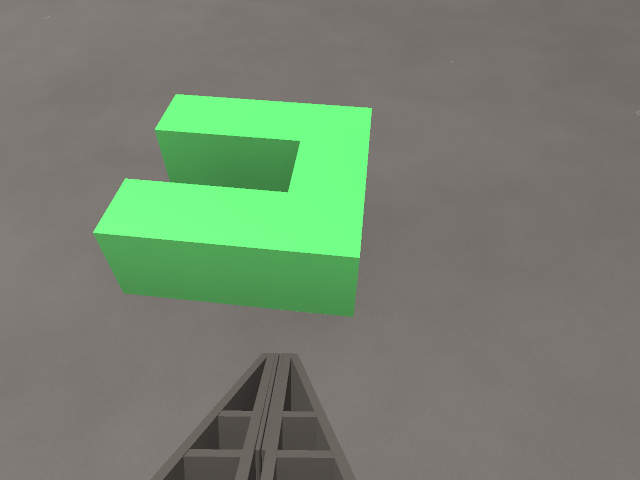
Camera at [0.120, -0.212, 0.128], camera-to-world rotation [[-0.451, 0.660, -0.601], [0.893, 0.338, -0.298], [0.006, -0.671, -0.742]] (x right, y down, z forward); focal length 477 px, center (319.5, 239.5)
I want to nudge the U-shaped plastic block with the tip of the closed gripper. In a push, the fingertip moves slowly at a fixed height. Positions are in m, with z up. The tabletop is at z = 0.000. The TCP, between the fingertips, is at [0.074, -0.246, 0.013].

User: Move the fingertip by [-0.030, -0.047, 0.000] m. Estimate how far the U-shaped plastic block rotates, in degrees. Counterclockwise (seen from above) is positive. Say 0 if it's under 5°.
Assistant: -18

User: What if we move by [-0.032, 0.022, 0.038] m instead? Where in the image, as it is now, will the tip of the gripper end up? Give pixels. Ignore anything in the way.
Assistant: [427, 224]

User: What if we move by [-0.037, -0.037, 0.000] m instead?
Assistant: [239, 237]

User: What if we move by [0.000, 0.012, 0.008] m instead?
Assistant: [320, 385]

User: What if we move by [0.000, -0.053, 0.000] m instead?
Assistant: [120, 301]
